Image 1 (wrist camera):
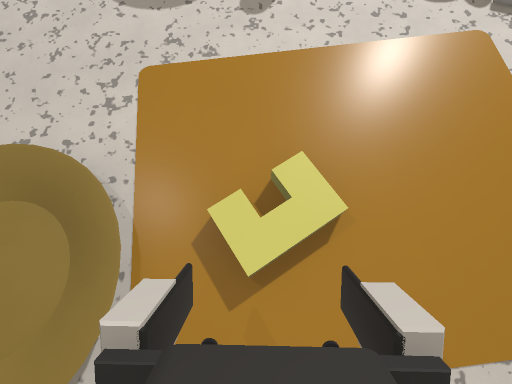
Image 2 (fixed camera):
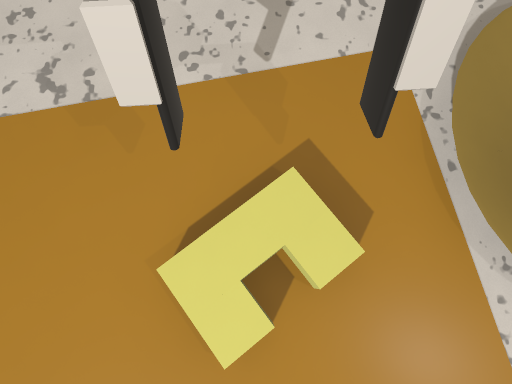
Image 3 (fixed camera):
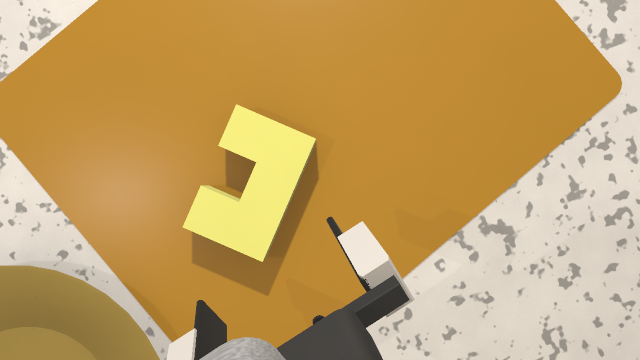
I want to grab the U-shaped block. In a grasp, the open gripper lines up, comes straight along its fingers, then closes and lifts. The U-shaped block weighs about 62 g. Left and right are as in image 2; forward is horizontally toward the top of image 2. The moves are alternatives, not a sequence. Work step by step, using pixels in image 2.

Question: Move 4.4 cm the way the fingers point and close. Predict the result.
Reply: Open fingertips: [199, 198] and [346, 189]
Their height above the table: 1.5 cm
Way in: clear.
The fingers overlap it by 0.8 cm from their tips.
They meet a corner or a slope.
That's too steep for friction to hold.
Answer: It slips out of the fingers as they lift.

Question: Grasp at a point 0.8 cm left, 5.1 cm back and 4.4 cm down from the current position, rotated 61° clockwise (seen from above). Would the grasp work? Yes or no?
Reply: Open fingertips: [216, 196] and [297, 326]
Their height above the table: 1.1 cm
Way in: clear.
The fingers overlap it by 1.3 cm from their tips.
Width at the pads: 5.2 cm
Once gripped, the pads press on it head-on.
Weight: about 62 g
Center of mass: [257, 257]
The pads can hold that.
Answer: Yes

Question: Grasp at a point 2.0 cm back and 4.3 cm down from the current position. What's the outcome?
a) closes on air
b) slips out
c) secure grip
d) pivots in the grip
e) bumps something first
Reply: Open fingertips: [198, 203] and [343, 194]
Their height above the table: 1.2 cm
Way in: clear.
The fingers overlap it by 1.2 cm from their tips.
They meet a corner or a slope.
That's too steep for friction to hold.
Answer: b

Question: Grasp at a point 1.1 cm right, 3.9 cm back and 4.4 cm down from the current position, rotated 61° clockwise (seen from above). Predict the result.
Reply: Open fingertips: [253, 175] and [337, 300]
Their height above the table: 1.1 cm
Way in: clear.
The fingers overlap it by 1.3 cm from their tips.
Width at the pads: 5.5 cm
Once gripped, the pads press on it head-on.
Weight: about 62 g
Center of mass: [257, 257]
The pads can hold that.
Answer: It's held firmly, and lifts cleanly.

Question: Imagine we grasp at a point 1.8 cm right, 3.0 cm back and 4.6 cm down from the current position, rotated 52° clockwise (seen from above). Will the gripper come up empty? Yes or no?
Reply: Open fingertips: [257, 167] and [357, 274]
Their height above the table: 0.9 cm
Way in: clear.
The fingers overlap it by 1.3 cm from their tips.
Width at the pads: 5.4 cm
Once gripped, the pads press on it head-on.
Weight: about 62 g
Center of mass: [257, 257]
The pads can hold that.
Answer: No

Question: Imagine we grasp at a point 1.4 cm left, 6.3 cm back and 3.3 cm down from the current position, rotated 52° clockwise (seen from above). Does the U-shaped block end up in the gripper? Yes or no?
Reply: Open fingertips: [189, 223] and [297, 351]
Their height above the table: 2.2 cm
Way in: clear.
The fingers overlap it by 0.1 cm from their tips.
They meet a corner or a slope.
That's too steep for friction to hold.
Answer: No

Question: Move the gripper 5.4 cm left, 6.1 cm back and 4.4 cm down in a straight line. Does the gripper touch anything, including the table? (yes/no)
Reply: Path of the gripper's tip: [274, 126] to [161, 281]
Height above the table: 5.5 cm to 1.1 cm
After 6.9 cm, a finger hits the U-shaped block at [268, 221].
Answer: yes

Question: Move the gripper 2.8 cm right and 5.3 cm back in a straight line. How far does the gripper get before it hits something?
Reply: Path of the gripper's tip: [274, 126] to [352, 259]
Height above the table: 5.5 cm to 5.5 cm
Nothing is in the way.
Answer: All the way
